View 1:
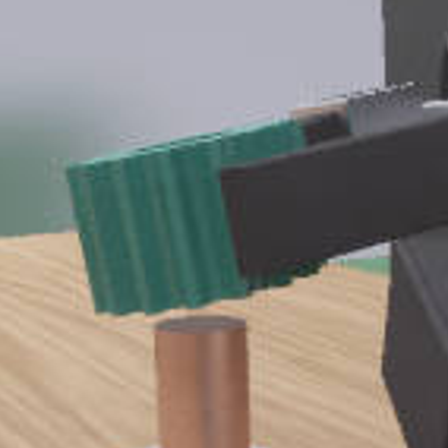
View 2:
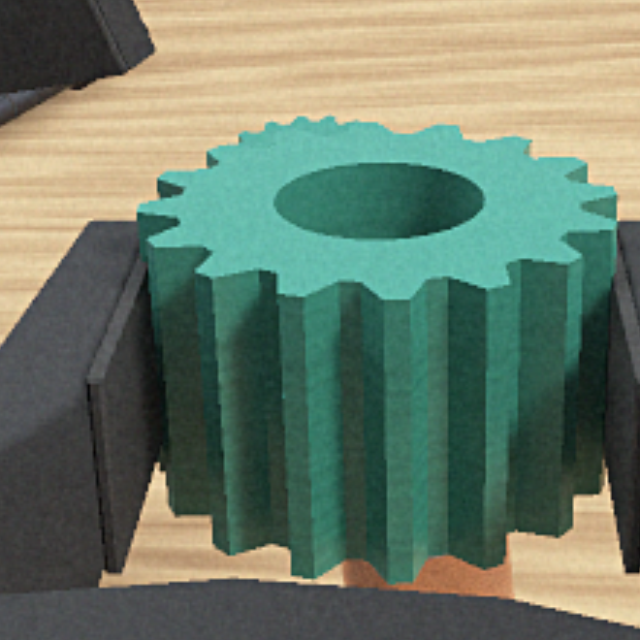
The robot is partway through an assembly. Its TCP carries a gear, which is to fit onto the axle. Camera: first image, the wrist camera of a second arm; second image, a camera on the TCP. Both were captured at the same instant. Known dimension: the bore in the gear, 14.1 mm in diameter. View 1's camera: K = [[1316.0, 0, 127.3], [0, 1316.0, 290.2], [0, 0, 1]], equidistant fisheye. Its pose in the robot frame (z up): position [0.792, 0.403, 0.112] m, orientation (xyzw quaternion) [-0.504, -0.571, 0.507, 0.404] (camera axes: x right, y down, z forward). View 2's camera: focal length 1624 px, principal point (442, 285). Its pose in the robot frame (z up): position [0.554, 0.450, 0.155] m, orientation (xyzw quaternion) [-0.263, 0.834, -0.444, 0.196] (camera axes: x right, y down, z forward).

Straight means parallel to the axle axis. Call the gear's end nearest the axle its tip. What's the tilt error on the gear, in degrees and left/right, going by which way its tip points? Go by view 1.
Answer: 9° right

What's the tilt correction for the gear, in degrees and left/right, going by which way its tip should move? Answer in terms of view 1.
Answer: 9° left

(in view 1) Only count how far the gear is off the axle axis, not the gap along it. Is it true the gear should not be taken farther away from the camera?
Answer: No

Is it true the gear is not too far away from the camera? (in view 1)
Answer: Yes

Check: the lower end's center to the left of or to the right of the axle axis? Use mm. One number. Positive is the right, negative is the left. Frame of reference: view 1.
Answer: 2

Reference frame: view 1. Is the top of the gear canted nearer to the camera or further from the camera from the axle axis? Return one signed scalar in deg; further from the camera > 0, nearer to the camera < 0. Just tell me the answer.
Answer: 1

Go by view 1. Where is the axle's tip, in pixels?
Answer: (200, 323)

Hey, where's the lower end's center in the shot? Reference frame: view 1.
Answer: (211, 286)

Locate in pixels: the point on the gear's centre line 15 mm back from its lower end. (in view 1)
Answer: (188, 176)

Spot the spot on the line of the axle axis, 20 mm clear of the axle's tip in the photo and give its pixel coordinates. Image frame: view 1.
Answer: (194, 176)

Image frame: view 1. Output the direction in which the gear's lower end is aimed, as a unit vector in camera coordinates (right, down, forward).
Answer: [0.21, 0.97, 0.14]

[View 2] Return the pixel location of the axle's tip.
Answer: (418, 502)

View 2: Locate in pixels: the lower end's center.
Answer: (384, 454)

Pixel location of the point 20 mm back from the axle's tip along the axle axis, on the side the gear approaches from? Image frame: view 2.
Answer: (388, 273)

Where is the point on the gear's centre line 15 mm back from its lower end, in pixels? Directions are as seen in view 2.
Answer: (380, 263)

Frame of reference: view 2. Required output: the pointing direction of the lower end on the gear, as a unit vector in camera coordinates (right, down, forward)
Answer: [0.00, 0.91, 0.41]

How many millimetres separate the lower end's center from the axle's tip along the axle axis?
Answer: 5 mm

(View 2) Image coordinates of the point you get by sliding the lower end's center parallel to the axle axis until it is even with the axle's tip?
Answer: (392, 511)

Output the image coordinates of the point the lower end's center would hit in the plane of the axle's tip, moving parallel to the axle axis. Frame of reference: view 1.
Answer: (212, 325)
